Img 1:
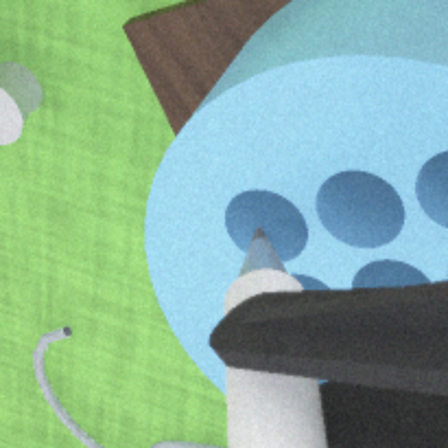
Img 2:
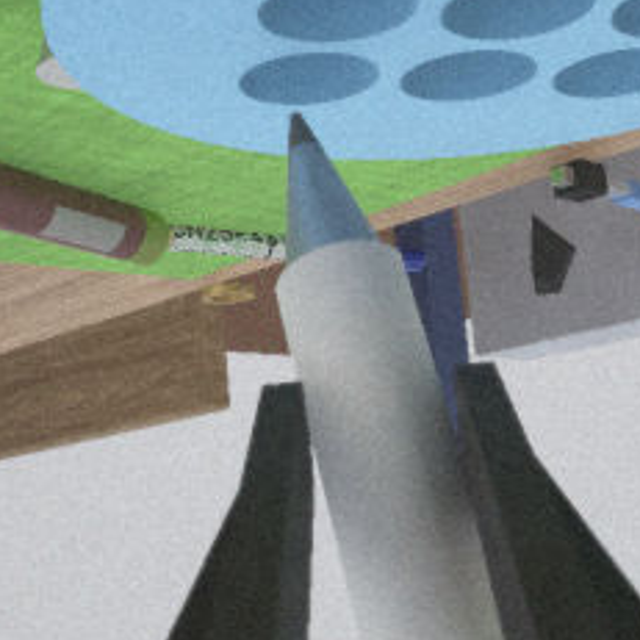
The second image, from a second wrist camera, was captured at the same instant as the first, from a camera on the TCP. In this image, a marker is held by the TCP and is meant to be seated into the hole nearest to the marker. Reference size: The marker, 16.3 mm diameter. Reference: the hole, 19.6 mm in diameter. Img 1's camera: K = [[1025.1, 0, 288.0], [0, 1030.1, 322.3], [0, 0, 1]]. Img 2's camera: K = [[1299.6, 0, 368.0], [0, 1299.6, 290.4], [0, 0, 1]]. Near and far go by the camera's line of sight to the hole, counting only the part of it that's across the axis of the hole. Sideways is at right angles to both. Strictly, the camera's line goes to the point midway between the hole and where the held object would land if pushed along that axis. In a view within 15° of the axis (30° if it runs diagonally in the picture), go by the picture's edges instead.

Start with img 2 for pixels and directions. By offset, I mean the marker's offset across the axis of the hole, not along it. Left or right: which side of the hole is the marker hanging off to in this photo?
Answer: left

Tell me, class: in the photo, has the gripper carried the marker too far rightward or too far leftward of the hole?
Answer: It has carried it too far leftward.

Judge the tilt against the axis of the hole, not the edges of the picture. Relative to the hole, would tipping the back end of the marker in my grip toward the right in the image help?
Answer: No

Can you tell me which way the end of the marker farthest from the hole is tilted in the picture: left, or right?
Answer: Right

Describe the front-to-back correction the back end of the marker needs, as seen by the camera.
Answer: Leaning away from the camera

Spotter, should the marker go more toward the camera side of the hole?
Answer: No

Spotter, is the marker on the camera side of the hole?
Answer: Yes
